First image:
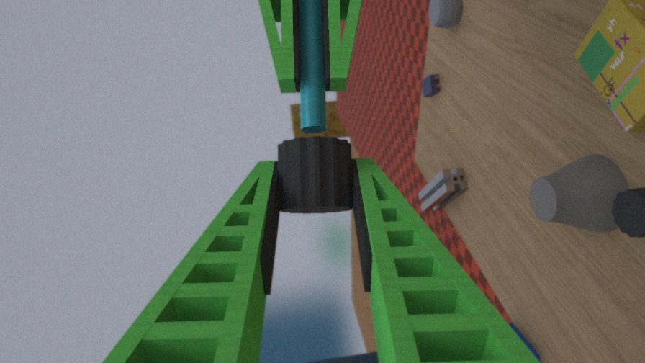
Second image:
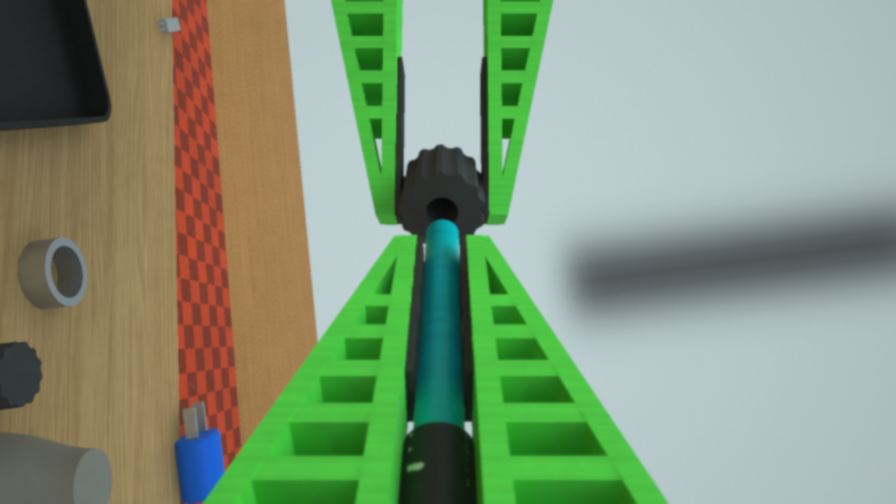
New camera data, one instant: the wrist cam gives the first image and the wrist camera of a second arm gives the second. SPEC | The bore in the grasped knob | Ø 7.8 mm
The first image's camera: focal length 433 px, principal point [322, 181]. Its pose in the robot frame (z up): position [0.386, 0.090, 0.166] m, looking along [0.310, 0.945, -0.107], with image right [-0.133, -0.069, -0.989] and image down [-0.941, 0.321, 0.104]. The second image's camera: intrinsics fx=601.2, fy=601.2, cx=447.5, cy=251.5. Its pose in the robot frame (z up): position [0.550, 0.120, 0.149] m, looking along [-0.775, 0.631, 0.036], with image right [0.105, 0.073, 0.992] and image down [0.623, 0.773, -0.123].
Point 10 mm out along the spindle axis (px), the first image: [314, 163]
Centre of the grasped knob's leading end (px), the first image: [314, 145]
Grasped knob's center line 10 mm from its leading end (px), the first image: [315, 180]
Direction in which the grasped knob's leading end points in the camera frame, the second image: [0.00, 0.50, -0.87]
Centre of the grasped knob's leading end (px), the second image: [442, 212]
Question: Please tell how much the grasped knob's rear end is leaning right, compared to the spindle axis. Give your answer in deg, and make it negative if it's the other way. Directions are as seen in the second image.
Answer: 0
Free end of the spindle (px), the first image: [313, 129]
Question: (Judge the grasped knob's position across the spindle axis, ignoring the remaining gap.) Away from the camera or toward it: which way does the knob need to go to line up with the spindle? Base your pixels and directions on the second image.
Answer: away
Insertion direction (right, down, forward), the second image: [0.00, 0.50, -0.87]
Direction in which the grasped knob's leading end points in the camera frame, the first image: [-0.03, -0.99, 0.16]
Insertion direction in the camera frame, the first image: [-0.03, -0.99, 0.16]
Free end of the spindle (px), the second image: [442, 234]
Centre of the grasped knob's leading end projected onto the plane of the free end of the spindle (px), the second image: [441, 222]
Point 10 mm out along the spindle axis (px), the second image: [442, 214]
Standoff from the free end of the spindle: 5 mm
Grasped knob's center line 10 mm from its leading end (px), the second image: [442, 194]
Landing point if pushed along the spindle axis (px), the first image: [314, 126]
